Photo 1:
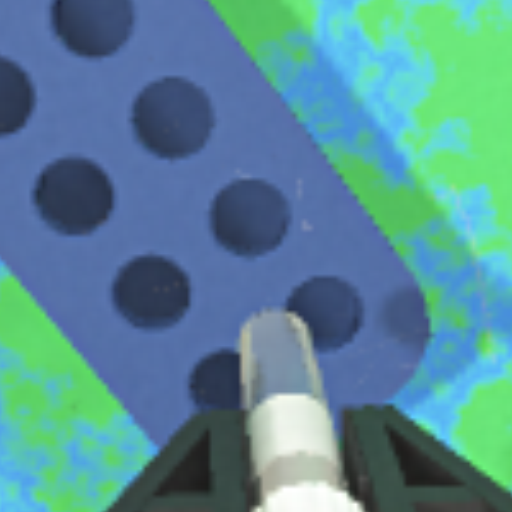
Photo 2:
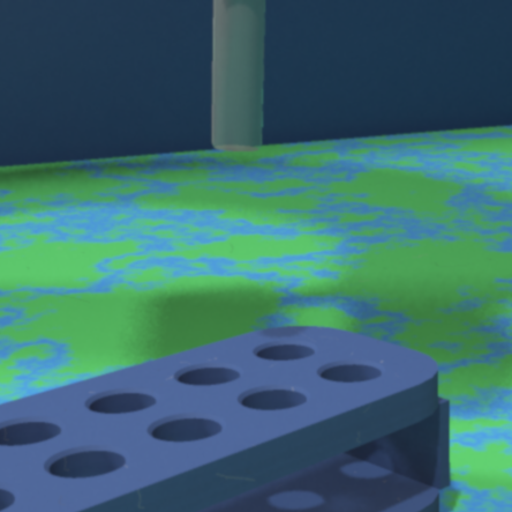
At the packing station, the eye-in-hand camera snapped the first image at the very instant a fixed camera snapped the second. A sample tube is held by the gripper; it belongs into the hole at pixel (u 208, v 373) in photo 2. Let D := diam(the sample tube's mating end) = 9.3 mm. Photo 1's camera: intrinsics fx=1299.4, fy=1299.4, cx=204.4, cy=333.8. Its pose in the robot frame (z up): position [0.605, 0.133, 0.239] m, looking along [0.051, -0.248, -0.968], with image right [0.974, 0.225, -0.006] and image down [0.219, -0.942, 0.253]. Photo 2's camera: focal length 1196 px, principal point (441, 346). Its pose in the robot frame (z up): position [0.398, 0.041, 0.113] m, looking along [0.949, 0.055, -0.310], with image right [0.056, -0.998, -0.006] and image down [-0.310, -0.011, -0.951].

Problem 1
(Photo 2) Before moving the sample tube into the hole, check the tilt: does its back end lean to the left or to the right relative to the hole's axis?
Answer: right
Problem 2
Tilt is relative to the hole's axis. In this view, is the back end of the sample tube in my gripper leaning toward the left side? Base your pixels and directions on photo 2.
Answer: No
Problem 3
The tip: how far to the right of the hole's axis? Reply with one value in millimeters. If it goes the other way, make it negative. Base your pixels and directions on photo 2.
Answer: 8.1
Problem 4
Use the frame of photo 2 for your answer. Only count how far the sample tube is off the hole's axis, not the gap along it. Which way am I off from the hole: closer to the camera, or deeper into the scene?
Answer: Deeper into the scene.
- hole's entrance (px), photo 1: (250, 221)
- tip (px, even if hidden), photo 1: (274, 341)
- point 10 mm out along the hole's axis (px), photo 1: (251, 232)
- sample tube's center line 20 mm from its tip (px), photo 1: (284, 399)
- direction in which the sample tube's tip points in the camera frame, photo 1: [0.00, -0.33, 0.94]
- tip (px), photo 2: (236, 148)
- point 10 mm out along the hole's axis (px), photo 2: (205, 325)
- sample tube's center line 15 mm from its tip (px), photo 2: (238, 67)
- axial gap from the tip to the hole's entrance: 43.9 mm
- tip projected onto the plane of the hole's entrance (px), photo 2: (249, 368)
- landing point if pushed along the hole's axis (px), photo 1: (262, 270)
